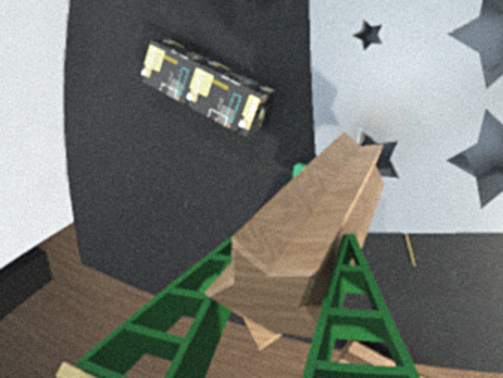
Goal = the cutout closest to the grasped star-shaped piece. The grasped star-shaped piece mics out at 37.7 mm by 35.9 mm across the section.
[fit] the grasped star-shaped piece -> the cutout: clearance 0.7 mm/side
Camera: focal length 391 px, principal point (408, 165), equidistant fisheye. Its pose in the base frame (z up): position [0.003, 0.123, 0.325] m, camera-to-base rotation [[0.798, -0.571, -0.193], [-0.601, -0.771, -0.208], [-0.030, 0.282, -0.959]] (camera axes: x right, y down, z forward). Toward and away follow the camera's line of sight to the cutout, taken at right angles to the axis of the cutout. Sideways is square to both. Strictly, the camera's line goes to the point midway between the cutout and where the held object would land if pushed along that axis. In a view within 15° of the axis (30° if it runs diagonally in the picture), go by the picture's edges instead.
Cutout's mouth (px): (372, 160)
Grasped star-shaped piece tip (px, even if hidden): (356, 163)
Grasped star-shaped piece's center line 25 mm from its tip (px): (347, 177)
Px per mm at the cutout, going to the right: 1.5
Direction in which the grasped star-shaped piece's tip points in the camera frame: [0.06, -0.28, 0.96]
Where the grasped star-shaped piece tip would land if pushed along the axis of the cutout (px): (364, 149)
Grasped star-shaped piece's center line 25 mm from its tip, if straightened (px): (348, 177)
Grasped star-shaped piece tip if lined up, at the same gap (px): (365, 175)
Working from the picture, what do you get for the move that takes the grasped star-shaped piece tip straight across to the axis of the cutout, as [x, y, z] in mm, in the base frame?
[-0.4, -8.6, 0.0]
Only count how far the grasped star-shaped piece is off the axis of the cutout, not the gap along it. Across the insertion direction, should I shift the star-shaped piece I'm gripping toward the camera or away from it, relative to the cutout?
I should shift it away from the camera.
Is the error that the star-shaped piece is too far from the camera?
No
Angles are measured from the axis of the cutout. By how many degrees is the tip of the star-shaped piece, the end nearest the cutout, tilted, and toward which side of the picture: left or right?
2° to the right
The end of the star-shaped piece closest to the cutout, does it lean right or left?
It leans right.
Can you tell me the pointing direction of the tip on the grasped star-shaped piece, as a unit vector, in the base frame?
[0.02, -0.02, -1.00]
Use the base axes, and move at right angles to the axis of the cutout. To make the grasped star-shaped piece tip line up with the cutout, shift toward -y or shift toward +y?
-y
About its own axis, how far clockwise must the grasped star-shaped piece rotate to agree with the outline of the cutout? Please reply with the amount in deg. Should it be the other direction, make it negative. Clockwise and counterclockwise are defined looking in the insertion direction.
0
